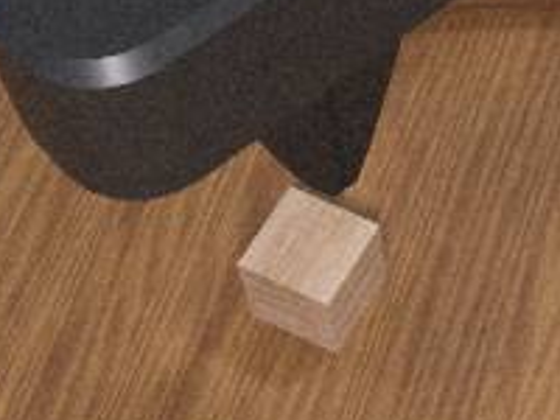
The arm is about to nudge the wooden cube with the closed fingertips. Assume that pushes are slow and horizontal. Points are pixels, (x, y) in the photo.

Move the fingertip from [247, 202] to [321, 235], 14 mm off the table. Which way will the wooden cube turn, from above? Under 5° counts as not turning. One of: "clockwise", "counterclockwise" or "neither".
clockwise

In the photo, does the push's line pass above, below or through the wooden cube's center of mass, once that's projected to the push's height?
Above it

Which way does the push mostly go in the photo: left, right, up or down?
right
